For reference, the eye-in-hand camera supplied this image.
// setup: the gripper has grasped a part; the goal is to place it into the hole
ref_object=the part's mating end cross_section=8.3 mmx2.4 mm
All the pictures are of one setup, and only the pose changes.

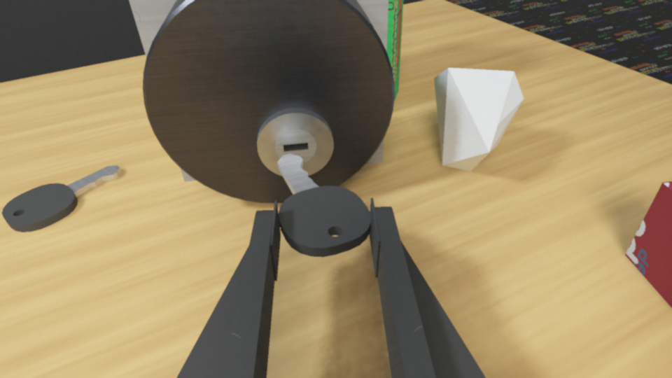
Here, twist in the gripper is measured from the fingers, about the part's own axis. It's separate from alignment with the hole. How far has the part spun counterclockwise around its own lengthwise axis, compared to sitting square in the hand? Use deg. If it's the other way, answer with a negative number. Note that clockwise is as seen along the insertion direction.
-0.3
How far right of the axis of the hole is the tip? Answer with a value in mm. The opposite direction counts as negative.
-3.4
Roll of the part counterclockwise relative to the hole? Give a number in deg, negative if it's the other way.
-1.8

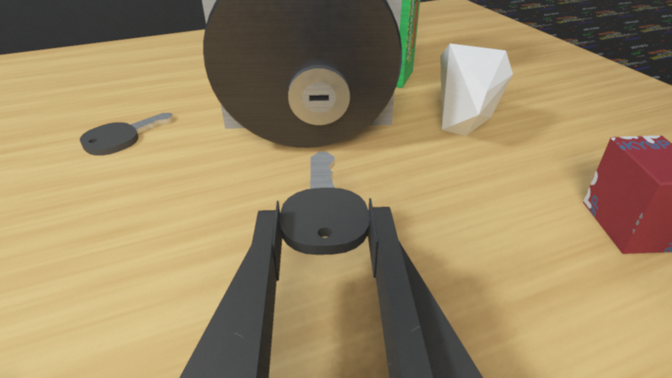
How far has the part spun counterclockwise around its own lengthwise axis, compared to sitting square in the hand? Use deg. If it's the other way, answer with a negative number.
0.0
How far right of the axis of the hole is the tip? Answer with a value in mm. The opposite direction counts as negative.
0.9
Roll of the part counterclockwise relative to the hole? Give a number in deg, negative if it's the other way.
0.0

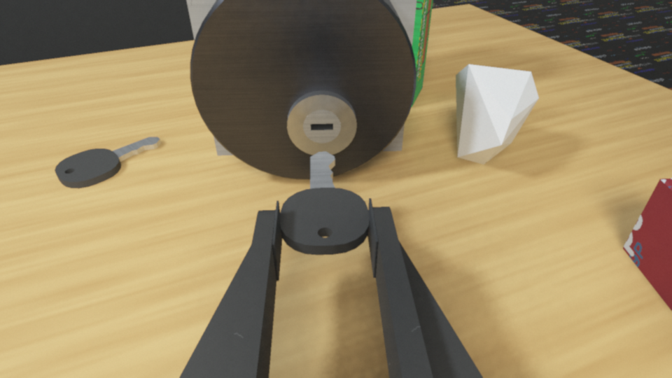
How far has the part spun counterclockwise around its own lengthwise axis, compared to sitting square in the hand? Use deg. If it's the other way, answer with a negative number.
0.0
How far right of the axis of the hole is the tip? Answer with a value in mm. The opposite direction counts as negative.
0.0
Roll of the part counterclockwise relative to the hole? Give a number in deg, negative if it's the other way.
0.0
